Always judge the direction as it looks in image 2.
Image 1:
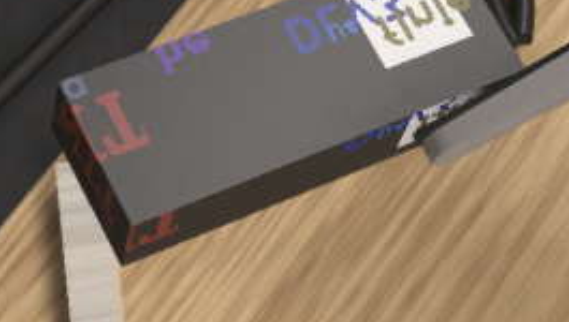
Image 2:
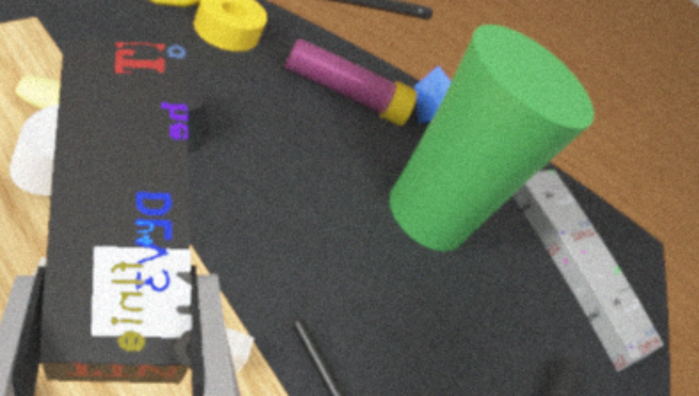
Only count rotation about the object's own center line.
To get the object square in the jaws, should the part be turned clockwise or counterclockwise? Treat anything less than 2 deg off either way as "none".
Counterclockwise

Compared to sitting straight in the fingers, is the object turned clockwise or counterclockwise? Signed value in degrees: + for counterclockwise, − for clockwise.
-5
